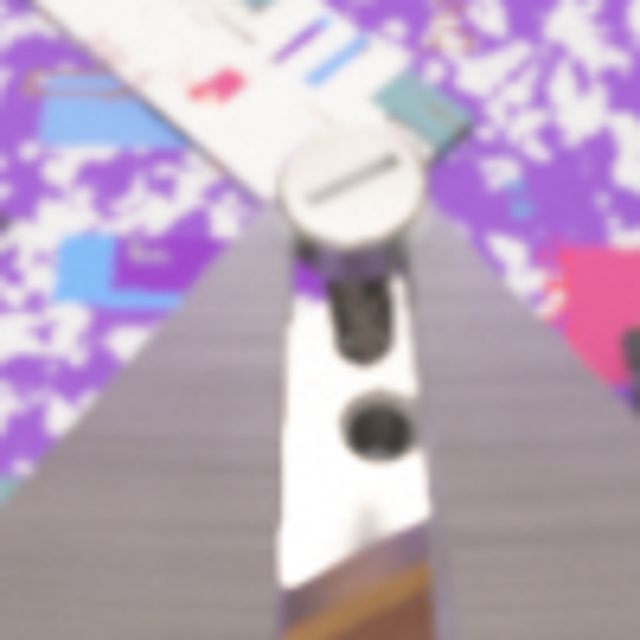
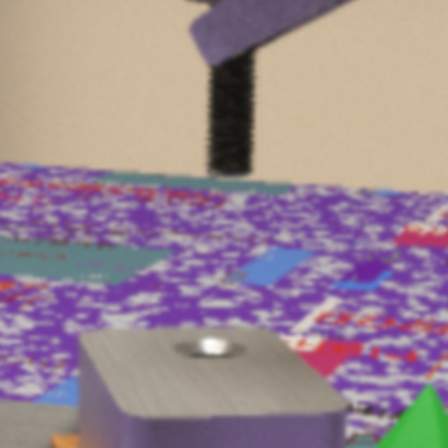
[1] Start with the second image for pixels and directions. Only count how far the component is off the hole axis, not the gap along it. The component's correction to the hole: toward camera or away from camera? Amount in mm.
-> Away from camera, 3.8 mm.
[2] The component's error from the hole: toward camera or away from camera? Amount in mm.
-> Toward camera, 3.8 mm.
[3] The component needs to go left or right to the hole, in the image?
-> Left
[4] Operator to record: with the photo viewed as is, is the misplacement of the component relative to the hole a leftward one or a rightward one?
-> Rightward
